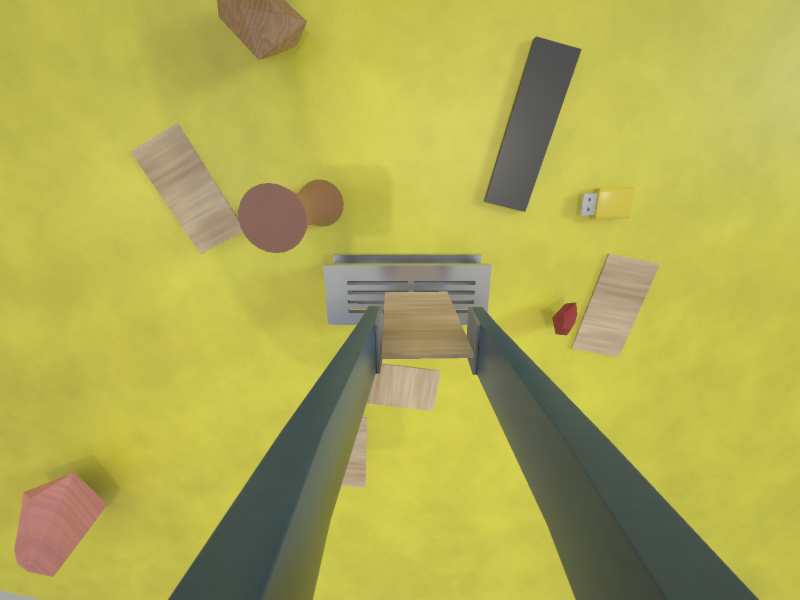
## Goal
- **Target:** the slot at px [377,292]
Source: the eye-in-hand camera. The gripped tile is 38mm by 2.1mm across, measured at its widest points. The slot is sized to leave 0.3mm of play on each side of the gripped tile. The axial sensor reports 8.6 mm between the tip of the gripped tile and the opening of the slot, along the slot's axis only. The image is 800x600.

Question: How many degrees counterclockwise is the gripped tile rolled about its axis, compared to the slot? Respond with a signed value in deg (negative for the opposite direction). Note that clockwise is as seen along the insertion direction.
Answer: 0.0
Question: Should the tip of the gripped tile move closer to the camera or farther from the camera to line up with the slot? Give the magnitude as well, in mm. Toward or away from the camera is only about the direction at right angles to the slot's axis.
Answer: 4 mm farther
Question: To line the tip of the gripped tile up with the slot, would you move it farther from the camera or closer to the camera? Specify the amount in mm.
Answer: 4 mm farther
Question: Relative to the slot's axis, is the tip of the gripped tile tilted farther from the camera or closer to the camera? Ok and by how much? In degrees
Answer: 1.7° closer
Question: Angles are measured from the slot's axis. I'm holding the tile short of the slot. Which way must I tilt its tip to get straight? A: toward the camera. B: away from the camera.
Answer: B
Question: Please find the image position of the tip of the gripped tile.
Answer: [416, 293]
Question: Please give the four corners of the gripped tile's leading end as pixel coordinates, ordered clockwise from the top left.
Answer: [384, 292], [447, 291], [447, 294], [385, 295]
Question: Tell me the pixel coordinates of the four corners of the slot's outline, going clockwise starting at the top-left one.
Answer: [347, 290], [408, 290], [408, 294], [347, 294]
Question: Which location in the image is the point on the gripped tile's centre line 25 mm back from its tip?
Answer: [419, 309]
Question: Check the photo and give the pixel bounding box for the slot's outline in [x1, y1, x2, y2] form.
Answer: [347, 290, 408, 294]
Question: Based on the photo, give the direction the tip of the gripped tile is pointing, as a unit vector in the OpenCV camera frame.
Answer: [-0.02, -0.36, 0.93]
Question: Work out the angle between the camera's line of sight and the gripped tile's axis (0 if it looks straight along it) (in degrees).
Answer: 20.5
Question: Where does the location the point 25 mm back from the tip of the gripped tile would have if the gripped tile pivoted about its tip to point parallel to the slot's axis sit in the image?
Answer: [417, 307]
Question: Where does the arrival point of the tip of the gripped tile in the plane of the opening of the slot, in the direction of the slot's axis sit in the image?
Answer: [415, 289]
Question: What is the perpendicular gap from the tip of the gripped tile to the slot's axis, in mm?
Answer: 24
